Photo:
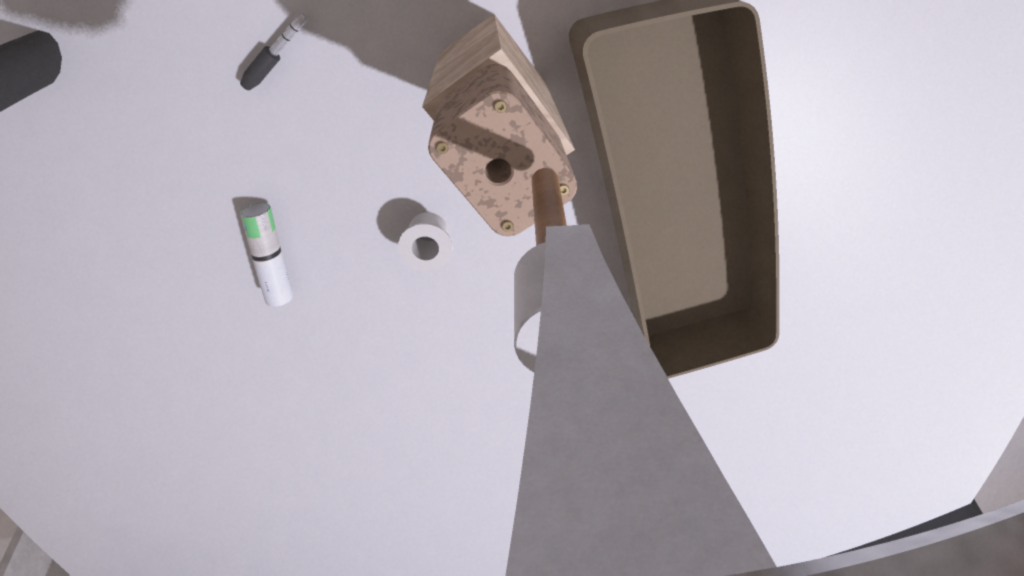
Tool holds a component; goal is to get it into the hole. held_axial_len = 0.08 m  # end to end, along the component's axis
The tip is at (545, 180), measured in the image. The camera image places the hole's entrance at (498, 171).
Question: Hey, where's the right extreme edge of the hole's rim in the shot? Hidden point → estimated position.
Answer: (511, 169)
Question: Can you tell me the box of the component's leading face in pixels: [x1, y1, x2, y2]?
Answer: [531, 167, 558, 192]
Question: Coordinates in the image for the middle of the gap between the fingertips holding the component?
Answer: (568, 283)
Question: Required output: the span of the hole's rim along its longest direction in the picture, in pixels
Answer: 27 px
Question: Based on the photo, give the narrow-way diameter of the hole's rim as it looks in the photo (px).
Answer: 25 px
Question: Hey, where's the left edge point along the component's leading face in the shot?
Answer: (531, 182)
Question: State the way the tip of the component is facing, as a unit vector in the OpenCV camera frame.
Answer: [0.00, -0.56, 0.83]
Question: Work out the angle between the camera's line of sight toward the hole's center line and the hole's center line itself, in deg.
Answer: 23 degrees
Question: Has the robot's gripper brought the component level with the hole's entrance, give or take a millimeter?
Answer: No
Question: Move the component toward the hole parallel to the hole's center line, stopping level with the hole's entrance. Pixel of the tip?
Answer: (541, 168)
